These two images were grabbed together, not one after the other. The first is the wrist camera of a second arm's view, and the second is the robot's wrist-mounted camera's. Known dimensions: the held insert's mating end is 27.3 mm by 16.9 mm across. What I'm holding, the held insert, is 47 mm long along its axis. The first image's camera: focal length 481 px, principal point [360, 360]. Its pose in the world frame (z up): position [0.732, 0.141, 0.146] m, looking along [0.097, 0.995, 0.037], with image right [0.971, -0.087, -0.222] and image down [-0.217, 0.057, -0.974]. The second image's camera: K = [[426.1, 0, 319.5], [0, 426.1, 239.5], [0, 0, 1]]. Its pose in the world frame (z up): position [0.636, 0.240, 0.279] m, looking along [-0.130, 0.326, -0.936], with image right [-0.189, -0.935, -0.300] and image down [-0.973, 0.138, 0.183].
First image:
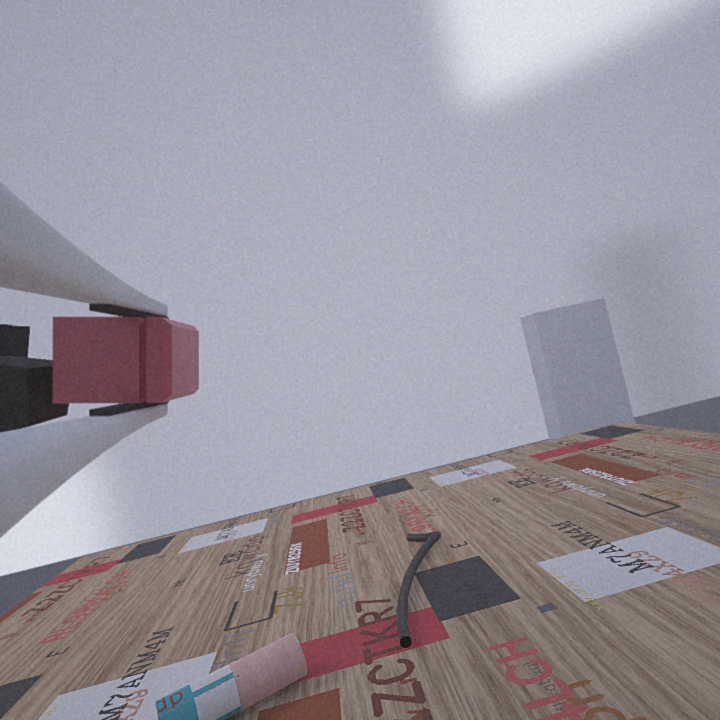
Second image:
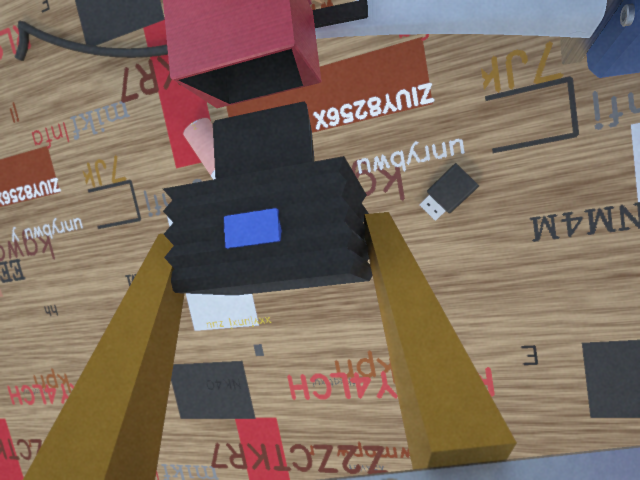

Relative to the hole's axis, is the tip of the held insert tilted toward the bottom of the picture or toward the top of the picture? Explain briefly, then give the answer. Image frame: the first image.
Tip at [51, 393]
10 mm back along its center line: [15, 390]
If it were straight, that would be at [15, 393]
The difference has a component of 3.4 px toward the top of the picture
At about 3.45 px/mm, that's 3.4 / 3.45 = 1.0 mm
Its tail end leans asin(1.0 / 10) = 6° that way, so its tip points toward the bottom of the picture
=> Down

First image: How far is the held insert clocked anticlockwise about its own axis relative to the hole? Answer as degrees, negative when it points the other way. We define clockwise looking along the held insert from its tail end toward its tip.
-3

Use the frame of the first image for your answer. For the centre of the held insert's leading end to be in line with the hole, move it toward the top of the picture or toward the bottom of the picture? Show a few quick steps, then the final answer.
Tip at [51, 393], hole at [83, 359]
Gap along the axis ≈ 8.6 mm
Pushed straight in, it lands at [82, 393]
Its miss has a component of 33.2 px toward the bottom of the picture
Scale that way ≈ 3.41 px/mm
Offset = 33.2 / 3.41 = 9.7 mm
=> Up

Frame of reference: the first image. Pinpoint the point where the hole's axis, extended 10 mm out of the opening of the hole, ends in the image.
[47, 359]

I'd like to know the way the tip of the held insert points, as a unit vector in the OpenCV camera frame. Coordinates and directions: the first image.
[0.99, 0.10, 0.09]

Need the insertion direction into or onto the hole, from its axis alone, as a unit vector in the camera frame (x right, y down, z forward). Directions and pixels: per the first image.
[1.00, 0.00, 0.09]

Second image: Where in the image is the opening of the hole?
[250, 81]

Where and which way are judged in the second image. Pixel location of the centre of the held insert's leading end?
[269, 122]

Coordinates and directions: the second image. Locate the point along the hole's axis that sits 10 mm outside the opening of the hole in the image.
[254, 117]

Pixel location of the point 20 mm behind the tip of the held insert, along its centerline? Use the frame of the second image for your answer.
[274, 189]

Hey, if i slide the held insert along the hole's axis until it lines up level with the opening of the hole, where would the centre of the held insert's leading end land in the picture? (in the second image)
[266, 94]

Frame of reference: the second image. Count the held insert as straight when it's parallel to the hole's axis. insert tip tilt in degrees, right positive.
2

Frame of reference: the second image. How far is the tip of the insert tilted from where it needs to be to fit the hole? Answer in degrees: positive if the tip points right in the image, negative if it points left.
+2°
